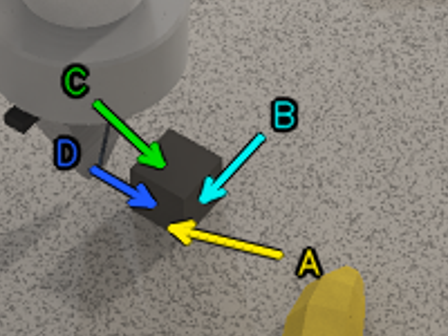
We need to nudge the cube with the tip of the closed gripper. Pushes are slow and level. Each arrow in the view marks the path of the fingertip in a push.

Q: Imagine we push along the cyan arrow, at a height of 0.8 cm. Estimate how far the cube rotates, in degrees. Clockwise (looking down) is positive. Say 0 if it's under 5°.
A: 38
